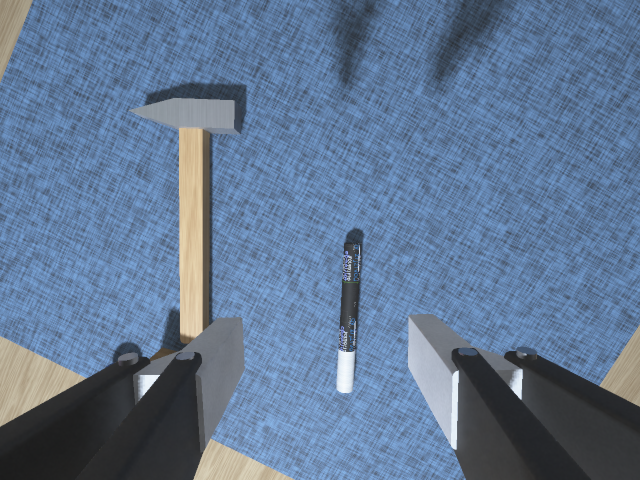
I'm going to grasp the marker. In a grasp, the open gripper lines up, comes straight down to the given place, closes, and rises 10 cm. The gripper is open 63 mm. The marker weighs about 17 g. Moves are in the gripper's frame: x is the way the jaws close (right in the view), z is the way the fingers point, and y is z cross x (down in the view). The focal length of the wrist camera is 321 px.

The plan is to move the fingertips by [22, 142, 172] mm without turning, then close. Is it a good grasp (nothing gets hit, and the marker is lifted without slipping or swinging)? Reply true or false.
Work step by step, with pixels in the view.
Open fingertips: [317, 408] and [383, 407]
Their height above the table: 10 mm
Way in: clear.
Between the pads: nothing. They close 8 mm to the side of it.
Answer: false
